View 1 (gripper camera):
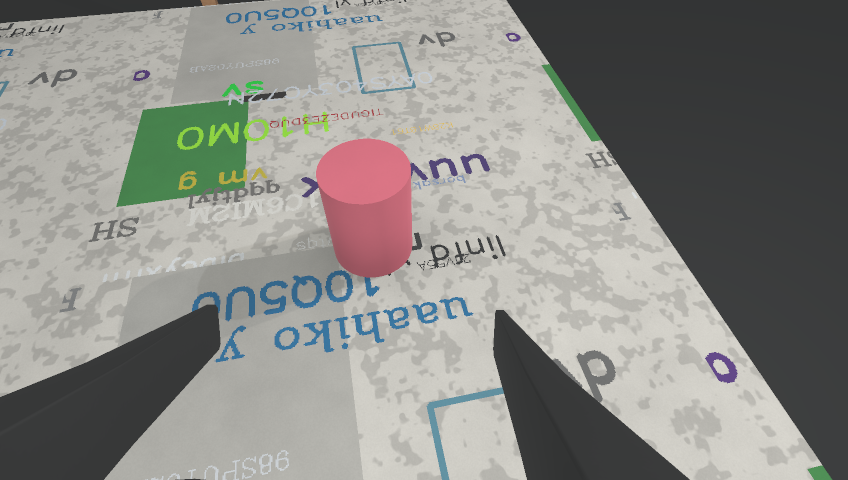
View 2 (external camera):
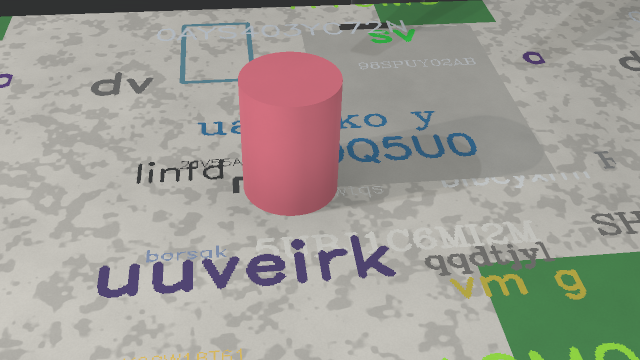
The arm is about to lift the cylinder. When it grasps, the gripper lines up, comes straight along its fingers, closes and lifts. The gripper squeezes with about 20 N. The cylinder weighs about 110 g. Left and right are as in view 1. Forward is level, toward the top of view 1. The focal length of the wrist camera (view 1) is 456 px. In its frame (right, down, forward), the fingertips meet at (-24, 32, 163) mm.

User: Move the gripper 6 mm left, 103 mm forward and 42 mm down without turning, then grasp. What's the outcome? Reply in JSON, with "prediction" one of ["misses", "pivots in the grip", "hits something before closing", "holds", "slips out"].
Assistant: {"prediction": "holds"}
